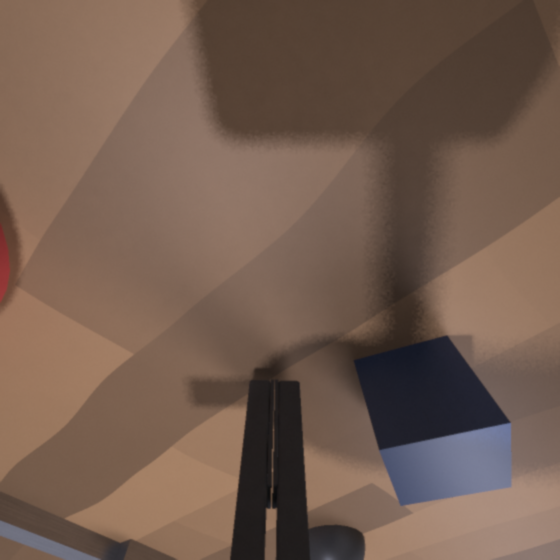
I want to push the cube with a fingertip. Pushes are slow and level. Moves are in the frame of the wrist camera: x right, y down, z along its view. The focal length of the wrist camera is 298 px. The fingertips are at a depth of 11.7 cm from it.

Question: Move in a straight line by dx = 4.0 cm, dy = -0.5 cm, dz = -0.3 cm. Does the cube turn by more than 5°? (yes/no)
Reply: yes
